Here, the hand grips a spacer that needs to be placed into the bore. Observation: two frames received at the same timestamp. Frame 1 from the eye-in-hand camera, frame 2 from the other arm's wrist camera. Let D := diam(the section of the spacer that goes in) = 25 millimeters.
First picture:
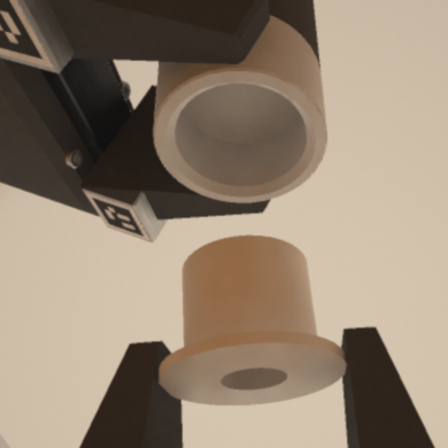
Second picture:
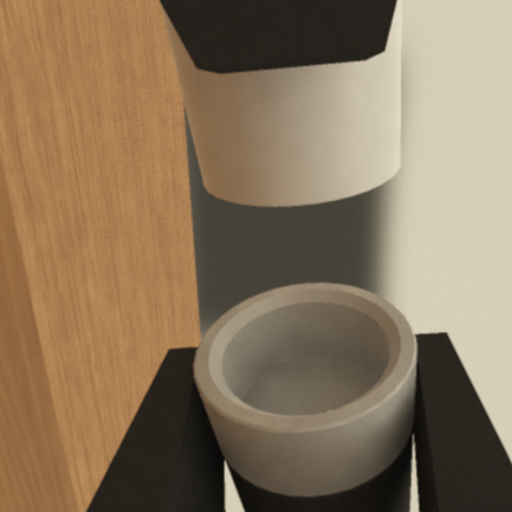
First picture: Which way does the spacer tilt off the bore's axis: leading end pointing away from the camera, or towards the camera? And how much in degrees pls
0°
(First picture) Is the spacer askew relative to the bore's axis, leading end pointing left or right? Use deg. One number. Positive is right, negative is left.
-3
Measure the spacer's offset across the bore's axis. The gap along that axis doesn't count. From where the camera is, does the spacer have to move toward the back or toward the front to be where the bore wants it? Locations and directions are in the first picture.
front
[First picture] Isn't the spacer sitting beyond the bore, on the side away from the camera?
Yes
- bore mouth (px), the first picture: x=241, y=147
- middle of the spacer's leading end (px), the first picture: x=245, y=272
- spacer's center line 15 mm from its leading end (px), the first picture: x=251, y=341
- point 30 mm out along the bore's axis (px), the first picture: x=243, y=266
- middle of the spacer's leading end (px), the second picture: x=301, y=168
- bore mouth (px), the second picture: x=304, y=343
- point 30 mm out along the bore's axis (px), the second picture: x=276, y=165
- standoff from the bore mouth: 29.4 mm
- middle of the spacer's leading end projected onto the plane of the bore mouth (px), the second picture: x=323, y=342
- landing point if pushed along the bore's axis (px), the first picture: x=243, y=158
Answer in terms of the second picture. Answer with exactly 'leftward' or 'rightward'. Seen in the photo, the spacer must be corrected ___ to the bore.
leftward
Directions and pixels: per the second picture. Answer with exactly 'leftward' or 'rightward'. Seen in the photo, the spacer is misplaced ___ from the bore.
rightward
